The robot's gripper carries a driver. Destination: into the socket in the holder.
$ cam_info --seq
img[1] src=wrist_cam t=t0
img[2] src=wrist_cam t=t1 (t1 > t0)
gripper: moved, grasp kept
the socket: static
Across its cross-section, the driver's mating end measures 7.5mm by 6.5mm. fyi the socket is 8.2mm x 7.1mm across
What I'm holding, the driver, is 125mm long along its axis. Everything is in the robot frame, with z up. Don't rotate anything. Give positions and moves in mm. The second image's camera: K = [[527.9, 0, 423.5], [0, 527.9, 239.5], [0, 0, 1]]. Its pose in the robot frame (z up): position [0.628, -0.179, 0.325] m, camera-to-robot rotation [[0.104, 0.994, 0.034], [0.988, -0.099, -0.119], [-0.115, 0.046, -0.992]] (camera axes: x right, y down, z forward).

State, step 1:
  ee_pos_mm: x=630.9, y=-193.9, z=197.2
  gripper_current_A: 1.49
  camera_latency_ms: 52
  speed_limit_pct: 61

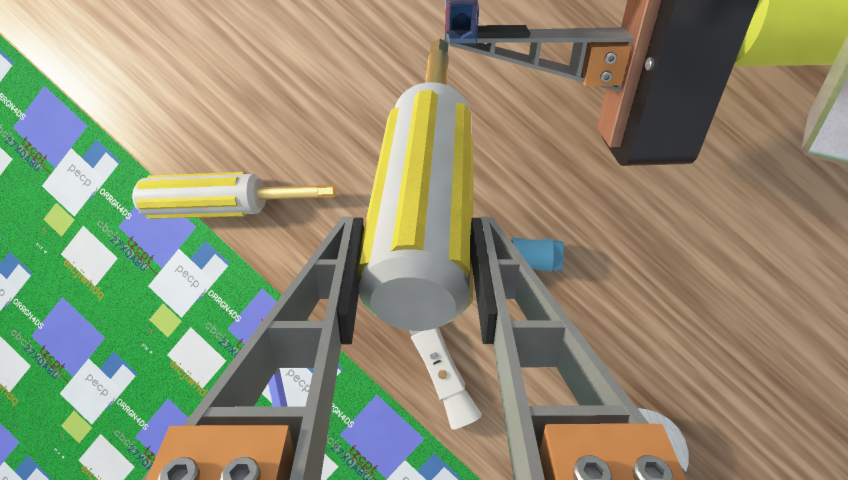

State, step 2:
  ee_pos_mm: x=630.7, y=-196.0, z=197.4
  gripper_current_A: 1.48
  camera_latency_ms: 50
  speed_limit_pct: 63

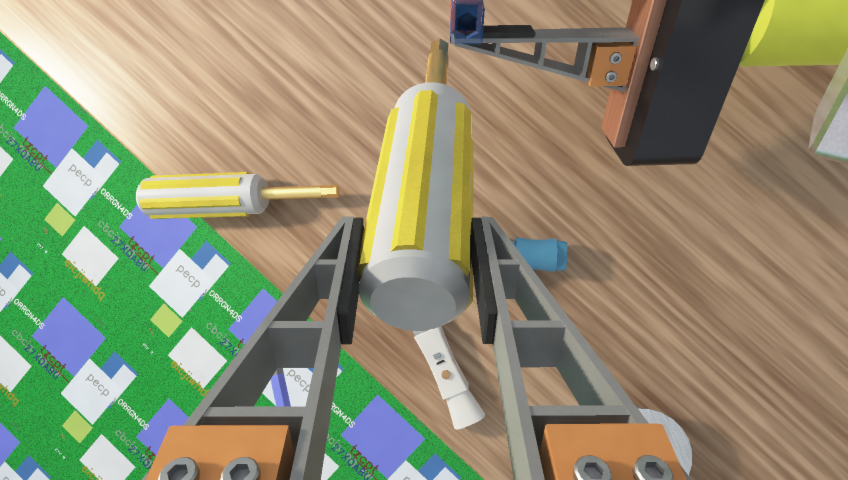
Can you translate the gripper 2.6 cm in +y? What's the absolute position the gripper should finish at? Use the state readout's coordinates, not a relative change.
x=630.7, y=-170.0, z=197.4

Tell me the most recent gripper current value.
1.48 A

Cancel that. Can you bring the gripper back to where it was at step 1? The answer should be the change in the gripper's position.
x=0.2, y=2.1, z=-0.2
